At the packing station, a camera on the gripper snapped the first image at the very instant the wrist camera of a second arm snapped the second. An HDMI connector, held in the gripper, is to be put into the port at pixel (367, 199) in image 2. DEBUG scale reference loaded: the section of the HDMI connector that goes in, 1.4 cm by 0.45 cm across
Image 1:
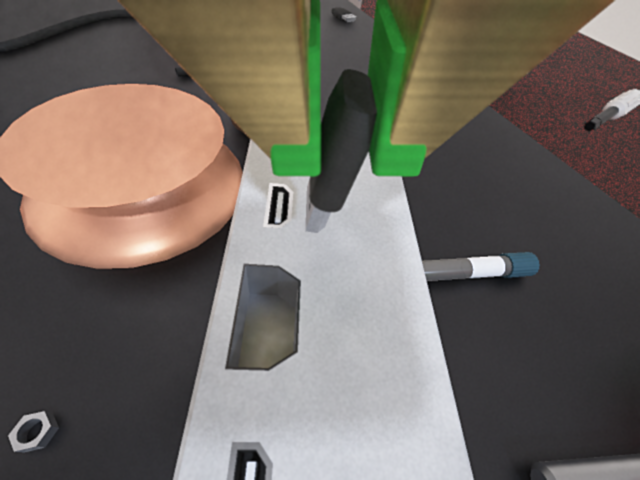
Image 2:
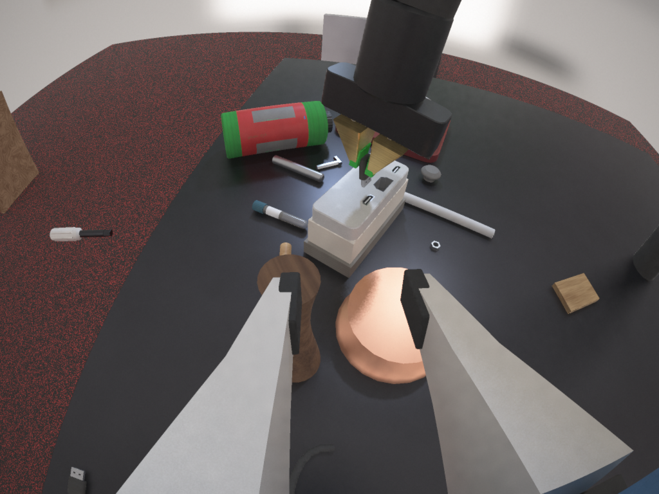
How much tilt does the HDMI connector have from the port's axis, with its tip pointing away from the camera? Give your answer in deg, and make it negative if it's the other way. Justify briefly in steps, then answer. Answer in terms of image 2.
Tip at (365, 183)
20 mm back along its center line: (366, 165)
If it were straight, that would be at (368, 166)
The difference has a component of 0.7 px away from the camera
At about 0.63 px/mm, that's 0.7 / 0.63 = 1.1 mm
Its upper end leans asin(1.1 / 20) = 3° that way, so its tip points toward the camera
Answer: -3

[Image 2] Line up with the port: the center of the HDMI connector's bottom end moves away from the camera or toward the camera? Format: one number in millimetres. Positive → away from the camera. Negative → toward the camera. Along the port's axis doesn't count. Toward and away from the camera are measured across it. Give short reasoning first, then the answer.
Image 2: tip at (365, 183), port at (367, 199)
Image 1: tip at (315, 210), port at (279, 204)
Let g be the gap along the axis, d the offset away from image 2's camera, and s the offset to the right in image 2
s ≈ -4.7 mm
In image 2 it looks 14.7 mm out along the axis: 0.75 g + 0.66 d + 0.01 s = 14.7
In image 1 it looks -1.0 mm out along the axis: 0.69 g - 0.69 d - 0.24 s = -1.0
Solving: g = 9.0 mm, d = 12.1 mm
Answer: -12.1

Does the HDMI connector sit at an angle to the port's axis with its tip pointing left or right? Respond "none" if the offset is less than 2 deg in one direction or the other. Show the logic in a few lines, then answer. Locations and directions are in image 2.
Tip at (365, 183)
20 mm back along its center line: (366, 165)
If it were straight, that would be at (368, 166)
The difference has a component of 2.8 px left
At about 1.09 px/mm, that's 2.8 / 1.09 = 2.6 mm
Its upper end leans asin(2.6 / 20) = 7° that way, so its tip points right
Answer: right

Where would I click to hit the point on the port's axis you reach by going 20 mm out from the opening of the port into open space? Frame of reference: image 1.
(280, 142)

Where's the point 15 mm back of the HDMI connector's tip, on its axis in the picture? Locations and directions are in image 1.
(333, 160)

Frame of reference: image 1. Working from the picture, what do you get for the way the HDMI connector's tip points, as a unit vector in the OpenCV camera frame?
[-0.25, 0.58, 0.77]

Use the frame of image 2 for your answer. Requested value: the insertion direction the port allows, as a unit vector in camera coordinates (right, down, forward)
[-0.06, 0.64, 0.77]

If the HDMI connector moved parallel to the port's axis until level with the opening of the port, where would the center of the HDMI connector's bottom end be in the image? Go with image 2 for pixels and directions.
(364, 190)

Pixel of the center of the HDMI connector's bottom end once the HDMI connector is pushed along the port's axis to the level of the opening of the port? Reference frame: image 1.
(311, 233)

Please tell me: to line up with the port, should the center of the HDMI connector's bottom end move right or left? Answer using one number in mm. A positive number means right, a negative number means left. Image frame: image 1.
-9.1

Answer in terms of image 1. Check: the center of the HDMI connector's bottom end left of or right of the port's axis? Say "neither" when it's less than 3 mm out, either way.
right
